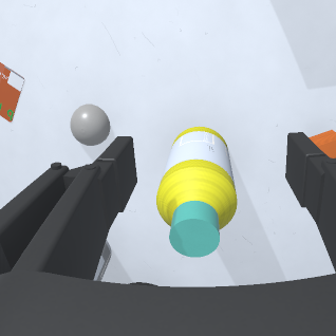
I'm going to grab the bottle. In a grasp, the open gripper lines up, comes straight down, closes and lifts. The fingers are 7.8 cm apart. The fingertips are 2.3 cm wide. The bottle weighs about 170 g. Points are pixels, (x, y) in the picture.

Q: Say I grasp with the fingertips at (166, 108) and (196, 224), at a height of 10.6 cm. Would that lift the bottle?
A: No
